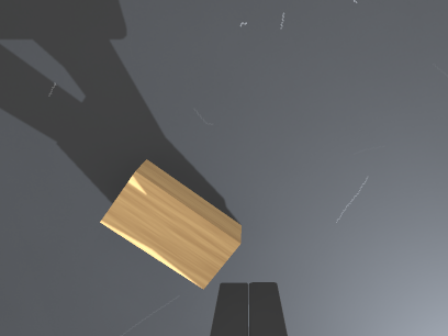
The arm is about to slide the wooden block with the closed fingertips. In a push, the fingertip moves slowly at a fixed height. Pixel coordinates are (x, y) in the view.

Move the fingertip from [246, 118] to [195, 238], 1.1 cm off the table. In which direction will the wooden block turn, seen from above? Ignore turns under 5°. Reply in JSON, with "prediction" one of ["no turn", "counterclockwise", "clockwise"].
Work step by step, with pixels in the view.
In the view, it goes mostly down.
The center of mass is at [174, 223]. Projected to the push's height, it's at [173, 227].
The push's line passes right of the center of mass.
Pushing down, right of the center of mass, turns it clockwise.
Answer: {"prediction": "clockwise"}
